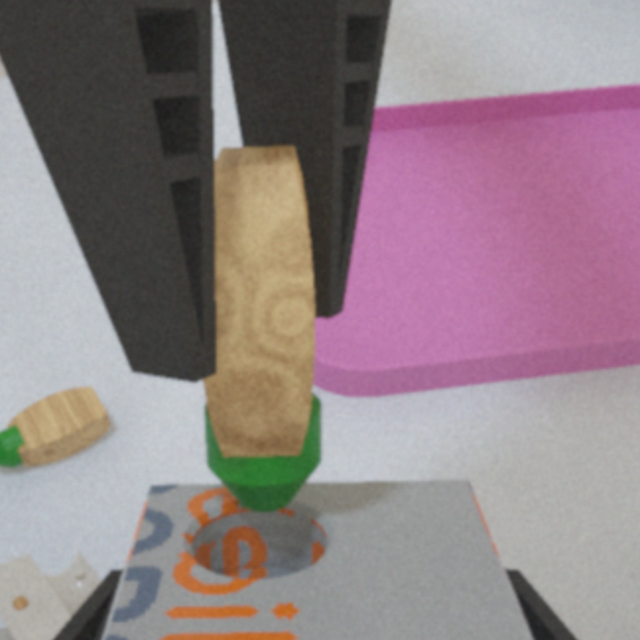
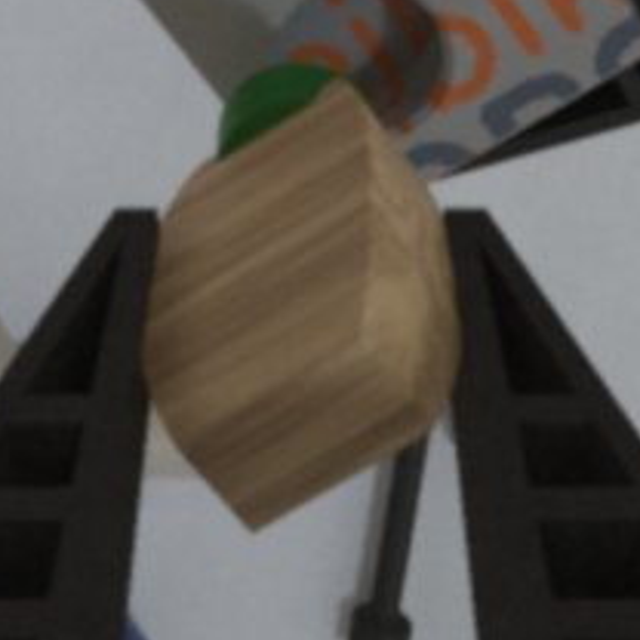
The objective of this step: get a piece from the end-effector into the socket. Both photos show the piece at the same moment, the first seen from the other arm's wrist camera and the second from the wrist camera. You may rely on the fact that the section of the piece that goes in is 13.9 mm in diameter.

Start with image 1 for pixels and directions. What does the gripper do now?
Shift the piece 1 mm left and 7 mm to the near side. Then guide it straight in.
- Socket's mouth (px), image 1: (259, 535)
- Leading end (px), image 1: (265, 498)
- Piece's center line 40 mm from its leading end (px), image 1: (256, 173)
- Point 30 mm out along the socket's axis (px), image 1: (254, 284)
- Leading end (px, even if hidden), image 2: (296, 100)
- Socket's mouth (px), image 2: (359, 62)
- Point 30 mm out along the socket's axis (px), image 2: (376, 266)
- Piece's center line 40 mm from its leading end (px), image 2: (304, 416)
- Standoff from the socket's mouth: 1 mm
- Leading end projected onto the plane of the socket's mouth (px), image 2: (296, 95)
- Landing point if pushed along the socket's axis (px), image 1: (265, 505)
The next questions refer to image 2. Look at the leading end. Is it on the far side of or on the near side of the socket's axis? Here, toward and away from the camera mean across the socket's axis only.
Far side
